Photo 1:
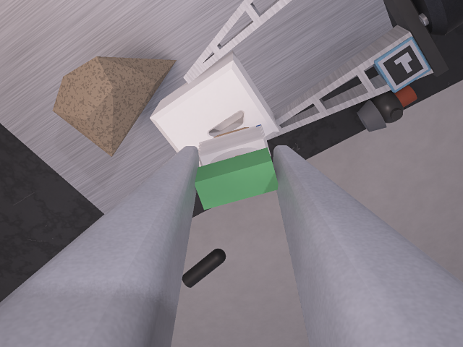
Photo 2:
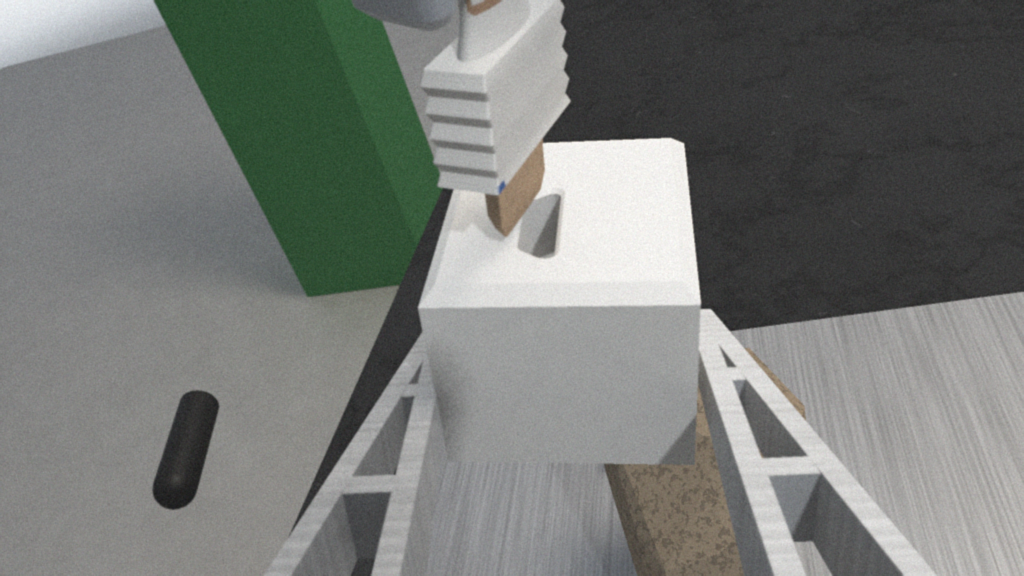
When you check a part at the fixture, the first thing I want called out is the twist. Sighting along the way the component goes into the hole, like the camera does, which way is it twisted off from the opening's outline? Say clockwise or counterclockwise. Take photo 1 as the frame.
clockwise
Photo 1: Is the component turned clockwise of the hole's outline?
Yes.
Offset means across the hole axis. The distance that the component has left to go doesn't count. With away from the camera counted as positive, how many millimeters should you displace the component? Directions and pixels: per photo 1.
-2.6 mm
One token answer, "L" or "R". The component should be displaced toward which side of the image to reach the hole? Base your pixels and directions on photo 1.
L
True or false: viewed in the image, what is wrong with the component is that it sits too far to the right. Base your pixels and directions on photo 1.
True
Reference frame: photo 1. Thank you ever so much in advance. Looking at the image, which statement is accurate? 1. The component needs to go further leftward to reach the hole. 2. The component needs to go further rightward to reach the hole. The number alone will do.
1
